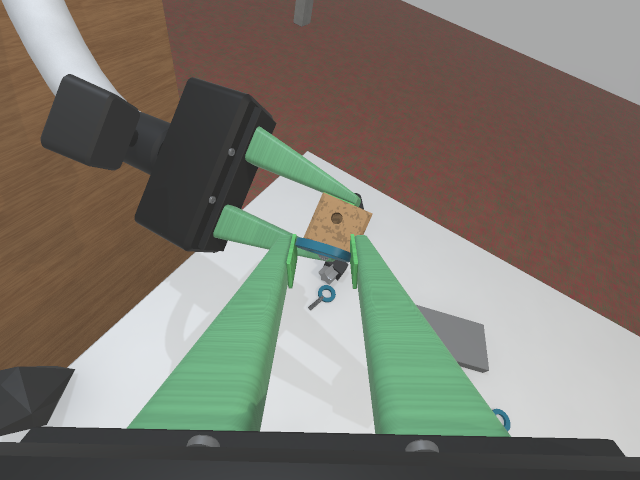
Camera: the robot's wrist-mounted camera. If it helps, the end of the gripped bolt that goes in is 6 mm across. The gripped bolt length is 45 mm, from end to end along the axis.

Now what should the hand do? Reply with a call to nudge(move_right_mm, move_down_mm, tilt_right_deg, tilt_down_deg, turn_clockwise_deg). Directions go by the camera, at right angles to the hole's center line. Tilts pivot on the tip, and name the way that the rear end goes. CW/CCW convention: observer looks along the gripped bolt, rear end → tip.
nudge(6.2, -19.6, -2, 9, 0)
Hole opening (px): [336, 218]
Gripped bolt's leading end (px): [324, 255]
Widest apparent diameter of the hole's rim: 12 px
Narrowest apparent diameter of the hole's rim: 12 px
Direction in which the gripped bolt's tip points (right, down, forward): [0.03, 0.11, 0.99]
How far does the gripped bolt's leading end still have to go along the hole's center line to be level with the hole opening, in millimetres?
Can't tell exactly when looking along the axis: roughly 0 to 14 mm. A look from the side would help.
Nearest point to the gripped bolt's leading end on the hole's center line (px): [336, 217]
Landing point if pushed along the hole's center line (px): [325, 253]
